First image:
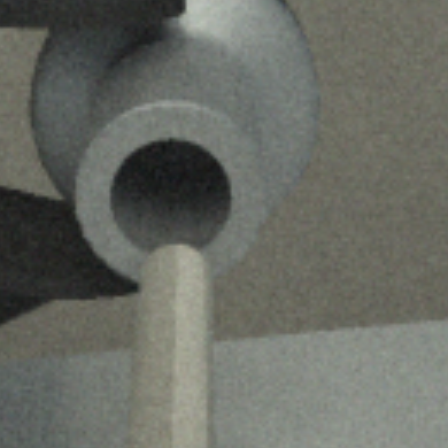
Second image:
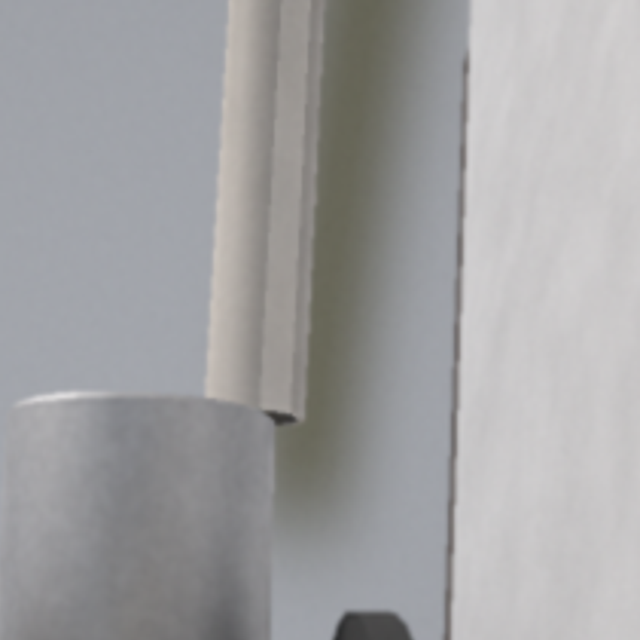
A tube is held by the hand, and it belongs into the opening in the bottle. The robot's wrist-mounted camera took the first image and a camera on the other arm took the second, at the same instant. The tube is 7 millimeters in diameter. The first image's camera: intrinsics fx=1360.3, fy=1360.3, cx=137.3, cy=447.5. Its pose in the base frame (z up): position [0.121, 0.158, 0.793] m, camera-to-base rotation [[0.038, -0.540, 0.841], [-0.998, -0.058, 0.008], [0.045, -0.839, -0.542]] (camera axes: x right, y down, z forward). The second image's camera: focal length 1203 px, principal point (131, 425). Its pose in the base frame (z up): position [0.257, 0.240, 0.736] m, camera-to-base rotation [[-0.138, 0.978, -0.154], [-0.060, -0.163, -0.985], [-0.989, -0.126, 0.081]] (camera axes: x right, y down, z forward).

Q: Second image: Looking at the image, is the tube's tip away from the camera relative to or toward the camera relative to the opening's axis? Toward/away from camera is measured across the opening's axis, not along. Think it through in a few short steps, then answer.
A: The second image: tip at (254, 417), opening at (140, 416)
The first image: tip at (175, 278), opening at (170, 199)
Let g be the gap along the axis, d the offset away from the second image's camera, and s the offset to the right in the second image
s ≈ 7.9 mm
In the second image it looks 0.2 mm out along the axis: 0.99 g - 0.17 d + 0.01 s = 0.2
In the first image it looks 0.8 mm across the axis (right is positive): 1.0 d - 0.01 s = 0.8
Solving: g = 0.3 mm, d = 0.9 mm
=> away
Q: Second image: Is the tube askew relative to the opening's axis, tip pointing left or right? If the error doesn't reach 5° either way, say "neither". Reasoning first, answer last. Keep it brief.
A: Tip at (254, 417)
20 mm back along its center line: (268, 145)
If it were straight, that would be at (260, 145)
The difference has a component of 8.5 px right
At about 13.81 px/mm, that's 8.5 / 13.81 = 0.6 mm
Its tail end leans asin(0.6 / 20) = 2° that way, so its tip points left
=> neither
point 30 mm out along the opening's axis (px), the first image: (166, 313)
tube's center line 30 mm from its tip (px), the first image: (171, 419)
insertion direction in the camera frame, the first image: [0.03, -0.45, 0.89]
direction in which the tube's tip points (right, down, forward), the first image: [0.04, -0.48, 0.88]
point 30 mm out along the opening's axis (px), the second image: (156, 13)
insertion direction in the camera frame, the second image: [-0.04, 0.99, -0.16]
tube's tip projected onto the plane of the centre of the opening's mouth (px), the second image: (254, 421)
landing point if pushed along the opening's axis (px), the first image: (175, 277)
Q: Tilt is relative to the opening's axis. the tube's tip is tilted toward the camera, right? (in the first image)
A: yes
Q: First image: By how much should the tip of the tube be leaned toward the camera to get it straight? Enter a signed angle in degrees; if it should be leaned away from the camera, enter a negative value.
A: -2°
